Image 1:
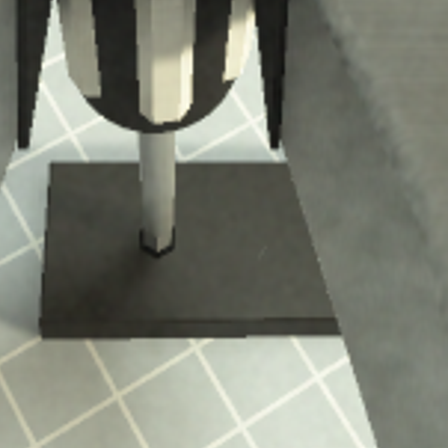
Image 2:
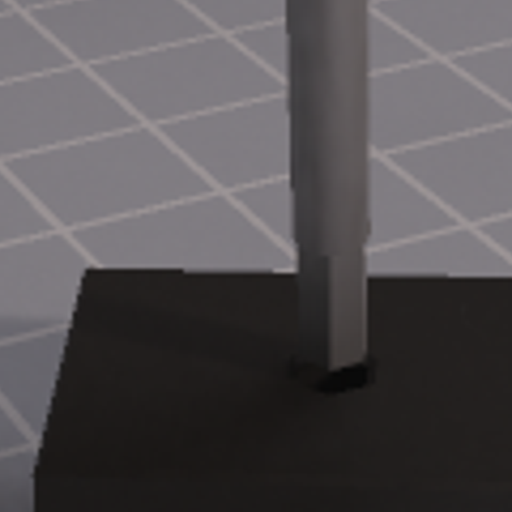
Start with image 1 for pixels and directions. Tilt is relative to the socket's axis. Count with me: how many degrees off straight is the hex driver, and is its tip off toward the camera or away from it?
6 degrees, away from the camera.

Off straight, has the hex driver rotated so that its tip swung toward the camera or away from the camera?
Away from the camera

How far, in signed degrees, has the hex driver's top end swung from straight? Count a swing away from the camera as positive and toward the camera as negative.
-6°
